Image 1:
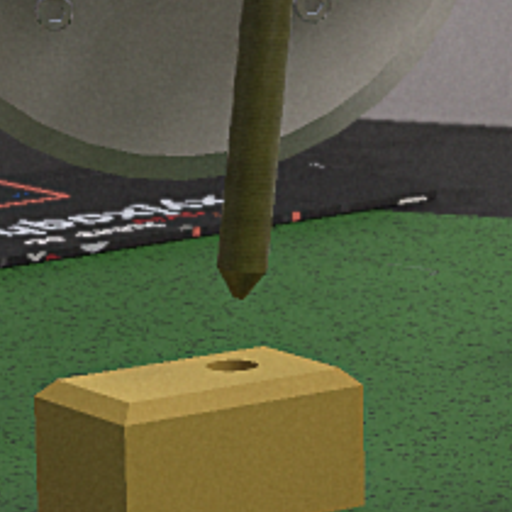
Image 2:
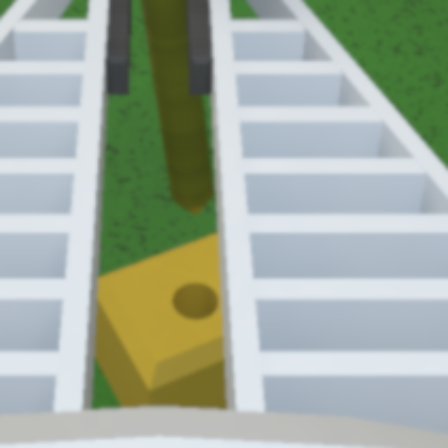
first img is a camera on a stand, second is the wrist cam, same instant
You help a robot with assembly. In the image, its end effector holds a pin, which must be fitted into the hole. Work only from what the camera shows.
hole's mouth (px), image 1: (231,365)
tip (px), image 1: (239,298)
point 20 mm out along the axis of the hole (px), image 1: (228,192)
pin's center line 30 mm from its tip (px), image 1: (264,32)
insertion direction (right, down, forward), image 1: [0.00, 0.98, 0.21]
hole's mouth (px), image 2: (195,300)
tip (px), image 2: (195,210)
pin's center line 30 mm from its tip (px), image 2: (169,29)
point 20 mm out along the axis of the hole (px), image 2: (198,190)
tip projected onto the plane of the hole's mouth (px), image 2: (194,259)
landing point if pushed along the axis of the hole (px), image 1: (240,378)
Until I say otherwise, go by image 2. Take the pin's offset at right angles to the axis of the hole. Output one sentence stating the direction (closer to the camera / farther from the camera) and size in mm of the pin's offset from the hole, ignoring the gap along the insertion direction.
The pin is 7.0 mm farther from the camera.
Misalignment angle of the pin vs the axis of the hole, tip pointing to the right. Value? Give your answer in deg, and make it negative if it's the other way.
6.6
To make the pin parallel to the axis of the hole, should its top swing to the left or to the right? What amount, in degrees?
right, 6.6 deg
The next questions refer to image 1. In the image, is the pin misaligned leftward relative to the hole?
No
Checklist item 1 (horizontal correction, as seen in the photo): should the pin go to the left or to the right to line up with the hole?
Left
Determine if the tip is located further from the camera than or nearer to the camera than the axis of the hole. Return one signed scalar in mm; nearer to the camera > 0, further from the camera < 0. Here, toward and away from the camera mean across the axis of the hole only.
7.0
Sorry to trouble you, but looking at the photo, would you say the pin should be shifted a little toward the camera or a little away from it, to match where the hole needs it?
away
